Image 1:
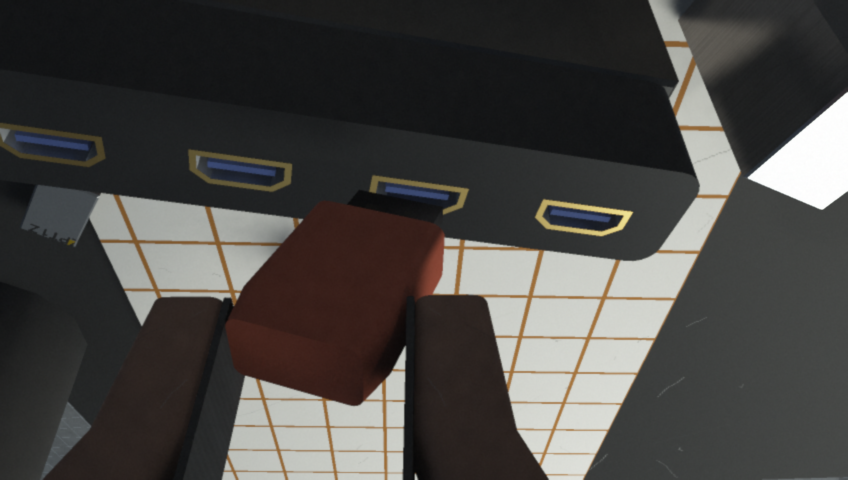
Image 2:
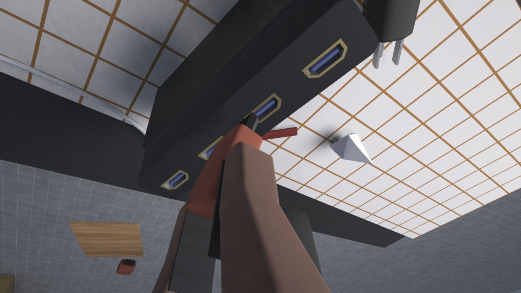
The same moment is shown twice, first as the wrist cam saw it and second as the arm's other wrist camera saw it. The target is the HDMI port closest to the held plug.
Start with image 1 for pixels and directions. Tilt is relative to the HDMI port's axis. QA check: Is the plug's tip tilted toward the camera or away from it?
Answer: The tip is tilted 15° away from the camera.
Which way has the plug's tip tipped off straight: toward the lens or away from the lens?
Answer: Away from the lens, by 15°.
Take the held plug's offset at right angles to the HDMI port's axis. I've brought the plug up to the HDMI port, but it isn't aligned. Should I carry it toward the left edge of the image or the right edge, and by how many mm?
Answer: The right edge, 2.7 mm
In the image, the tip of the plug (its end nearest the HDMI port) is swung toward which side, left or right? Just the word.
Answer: right
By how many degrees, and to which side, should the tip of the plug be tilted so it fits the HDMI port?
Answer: 19° to the left
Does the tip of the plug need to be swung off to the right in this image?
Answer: No.
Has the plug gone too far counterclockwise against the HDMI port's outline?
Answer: Yes
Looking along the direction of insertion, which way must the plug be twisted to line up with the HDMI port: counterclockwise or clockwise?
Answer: clockwise
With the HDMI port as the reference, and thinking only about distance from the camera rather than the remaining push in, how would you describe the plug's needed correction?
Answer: Further from the camera
